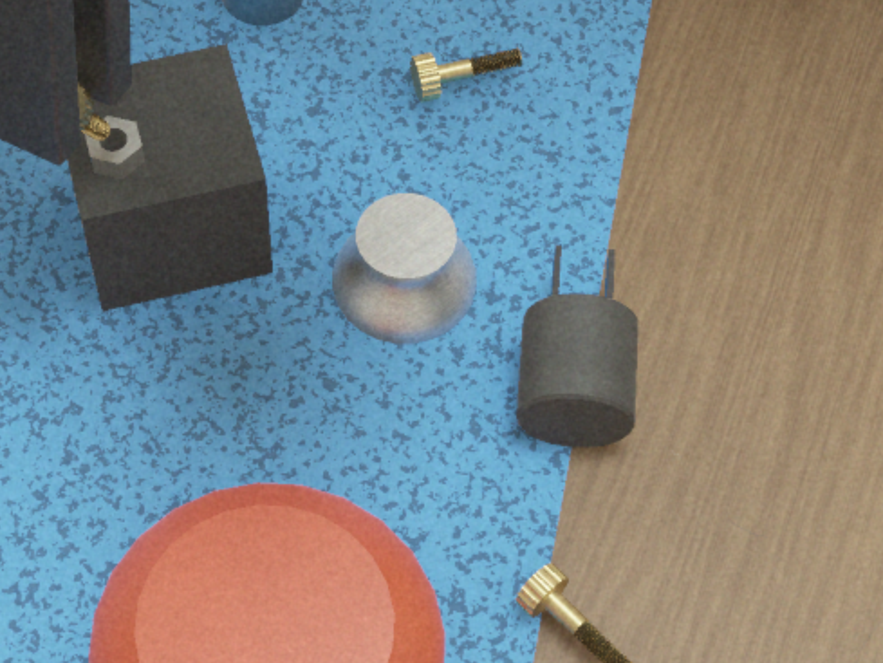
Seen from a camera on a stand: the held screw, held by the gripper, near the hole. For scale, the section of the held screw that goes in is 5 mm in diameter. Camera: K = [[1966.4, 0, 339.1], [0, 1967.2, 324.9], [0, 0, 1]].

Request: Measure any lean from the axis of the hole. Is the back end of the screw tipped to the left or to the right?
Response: left

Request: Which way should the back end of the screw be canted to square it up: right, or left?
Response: It should be canted right.

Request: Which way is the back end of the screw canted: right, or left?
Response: It's canted left.

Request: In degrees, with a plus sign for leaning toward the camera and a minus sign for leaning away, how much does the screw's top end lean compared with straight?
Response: +21°

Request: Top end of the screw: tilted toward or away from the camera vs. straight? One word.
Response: toward

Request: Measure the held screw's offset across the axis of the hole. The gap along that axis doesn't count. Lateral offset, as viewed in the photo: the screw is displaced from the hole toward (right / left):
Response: Left

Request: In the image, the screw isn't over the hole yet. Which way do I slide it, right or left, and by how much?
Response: Right, 2 mm
